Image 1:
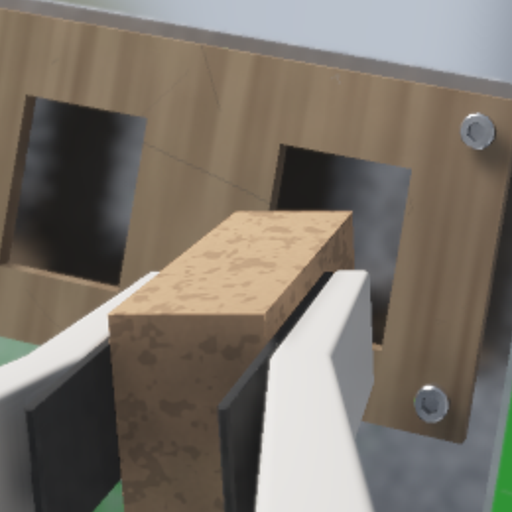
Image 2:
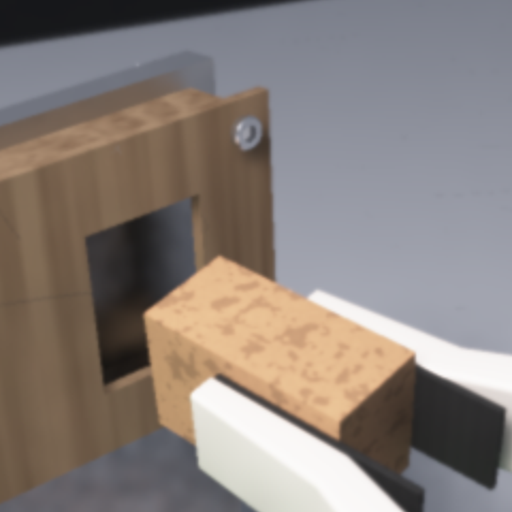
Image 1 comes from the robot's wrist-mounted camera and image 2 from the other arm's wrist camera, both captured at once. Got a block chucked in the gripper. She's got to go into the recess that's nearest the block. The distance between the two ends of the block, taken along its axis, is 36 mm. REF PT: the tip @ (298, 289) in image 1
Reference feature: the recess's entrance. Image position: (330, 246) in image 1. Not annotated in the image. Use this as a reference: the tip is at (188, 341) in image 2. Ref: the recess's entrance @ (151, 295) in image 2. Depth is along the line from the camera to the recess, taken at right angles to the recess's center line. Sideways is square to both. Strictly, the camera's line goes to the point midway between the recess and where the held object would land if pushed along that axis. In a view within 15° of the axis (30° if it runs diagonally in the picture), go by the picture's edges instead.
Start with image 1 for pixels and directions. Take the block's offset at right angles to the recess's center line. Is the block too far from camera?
Yes

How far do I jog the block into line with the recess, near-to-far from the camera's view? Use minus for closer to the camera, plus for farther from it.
-3 mm

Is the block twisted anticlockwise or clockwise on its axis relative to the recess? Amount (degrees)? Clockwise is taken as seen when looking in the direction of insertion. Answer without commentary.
anticlockwise, 9 degrees

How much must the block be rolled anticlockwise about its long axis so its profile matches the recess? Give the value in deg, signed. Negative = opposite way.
-9

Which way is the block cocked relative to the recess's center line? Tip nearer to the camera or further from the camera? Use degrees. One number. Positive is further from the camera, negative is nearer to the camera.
4

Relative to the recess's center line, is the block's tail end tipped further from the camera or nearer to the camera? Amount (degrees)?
nearer, 4 degrees
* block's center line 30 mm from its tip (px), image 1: (214, 389)
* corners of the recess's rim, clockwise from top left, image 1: (280, 143), (412, 169), (381, 351), (250, 321)
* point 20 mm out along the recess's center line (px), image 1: (266, 272)
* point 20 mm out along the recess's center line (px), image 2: (229, 339)
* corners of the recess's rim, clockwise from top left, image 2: (84, 236), (199, 193), (210, 348), (104, 395)
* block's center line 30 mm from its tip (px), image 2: (343, 427)
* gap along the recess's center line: 9 mm
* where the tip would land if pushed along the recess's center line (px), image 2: (154, 321)
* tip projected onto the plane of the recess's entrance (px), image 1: (325, 275)
